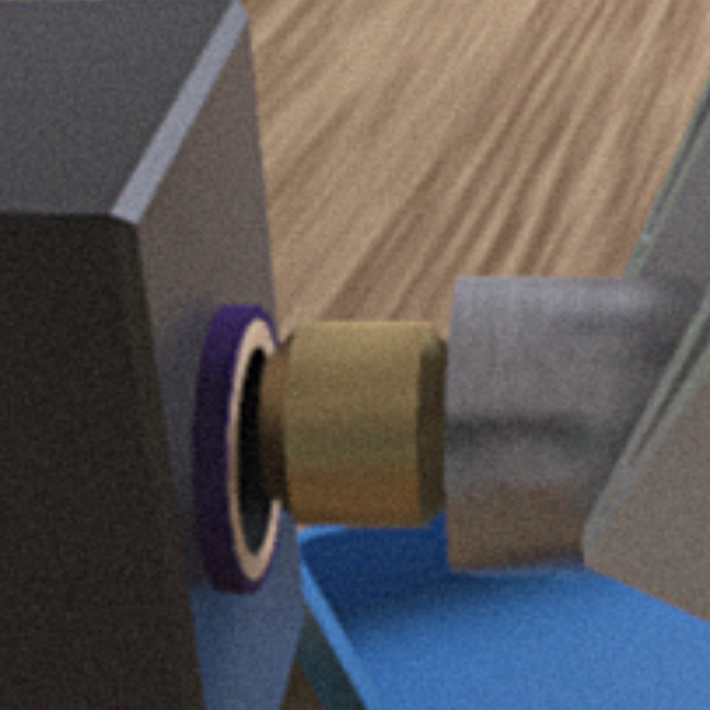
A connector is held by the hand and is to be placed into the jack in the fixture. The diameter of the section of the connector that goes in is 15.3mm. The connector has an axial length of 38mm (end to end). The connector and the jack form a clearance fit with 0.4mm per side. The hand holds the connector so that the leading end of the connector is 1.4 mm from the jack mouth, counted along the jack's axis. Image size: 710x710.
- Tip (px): (272, 424)
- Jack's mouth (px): (257, 451)
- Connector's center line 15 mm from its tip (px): (470, 427)
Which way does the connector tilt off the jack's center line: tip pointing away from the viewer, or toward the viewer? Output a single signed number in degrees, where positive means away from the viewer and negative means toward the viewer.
-1
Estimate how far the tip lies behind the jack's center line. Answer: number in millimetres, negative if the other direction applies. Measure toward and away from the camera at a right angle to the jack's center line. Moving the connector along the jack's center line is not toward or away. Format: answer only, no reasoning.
-1.3
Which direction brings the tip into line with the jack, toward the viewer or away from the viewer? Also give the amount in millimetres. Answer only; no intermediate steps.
Away, 1.3 mm
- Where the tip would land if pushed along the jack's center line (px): (254, 424)
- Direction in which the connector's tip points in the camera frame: [-0.99, -0.03, 0.11]
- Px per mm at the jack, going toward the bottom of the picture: 13.2
